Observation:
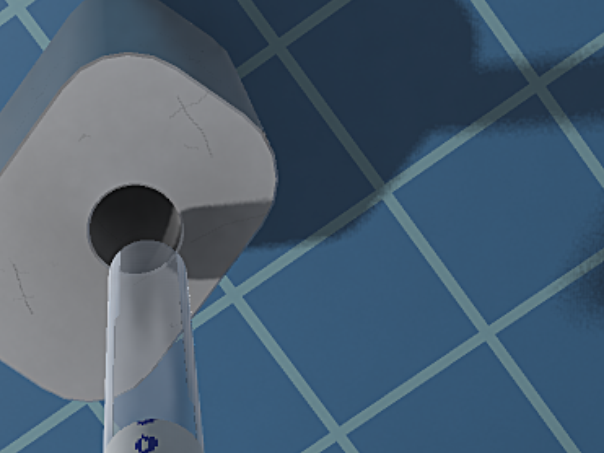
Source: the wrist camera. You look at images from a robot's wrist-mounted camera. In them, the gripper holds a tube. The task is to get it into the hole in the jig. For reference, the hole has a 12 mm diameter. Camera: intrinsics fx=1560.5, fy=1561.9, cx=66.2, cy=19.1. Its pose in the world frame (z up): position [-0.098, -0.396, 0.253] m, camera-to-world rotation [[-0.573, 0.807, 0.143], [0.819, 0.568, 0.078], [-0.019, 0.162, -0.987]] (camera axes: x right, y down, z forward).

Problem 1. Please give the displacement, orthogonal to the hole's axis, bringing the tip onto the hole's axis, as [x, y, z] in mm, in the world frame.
[-1.5, -2.7, 0.0]
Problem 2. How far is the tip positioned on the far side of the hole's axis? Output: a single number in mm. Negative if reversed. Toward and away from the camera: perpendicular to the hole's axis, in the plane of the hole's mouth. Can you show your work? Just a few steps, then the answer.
Tip at [147, 274], hole at [135, 230]
Gap along the axis ≈ 9.3 mm
Pushed straight in, it lands at [145, 251]
Its miss has a component of 21.4 px away from the camera
Scale that way ≈ 7.41 px/mm
Offset = 21.4 / 7.41 = 2.9 mm
So: 2.9
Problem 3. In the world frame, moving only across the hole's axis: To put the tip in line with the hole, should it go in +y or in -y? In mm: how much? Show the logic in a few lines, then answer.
Move right ≈ -1.1 mm, along [-0.65, 0.76, 0.00]
Move away from the camera ≈ -2.9 mm, along [0.76, 0.65, 0.00]
y: -1.1 × 0.76 + -2.9 × 0.65 = -2.7 mm
So: -y, 2.7 mm
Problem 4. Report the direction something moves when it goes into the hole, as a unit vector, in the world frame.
[0.00, 0.00, -1.00]
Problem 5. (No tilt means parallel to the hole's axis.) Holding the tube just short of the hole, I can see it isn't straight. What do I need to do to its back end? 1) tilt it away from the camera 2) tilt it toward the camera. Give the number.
2
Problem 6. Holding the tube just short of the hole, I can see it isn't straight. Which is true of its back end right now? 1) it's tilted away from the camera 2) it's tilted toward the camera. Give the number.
1
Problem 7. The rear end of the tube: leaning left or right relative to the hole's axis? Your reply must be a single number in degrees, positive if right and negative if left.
-1
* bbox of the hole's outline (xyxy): [89, 185, 181, 274]
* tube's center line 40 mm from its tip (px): [152, 424]
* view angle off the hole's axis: 17°
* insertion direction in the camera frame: [0.02, -0.16, 0.99]
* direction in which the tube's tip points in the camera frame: [0.04, -0.21, 0.98]
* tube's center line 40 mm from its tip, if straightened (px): [161, 404]
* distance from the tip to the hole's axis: 3.1 mm
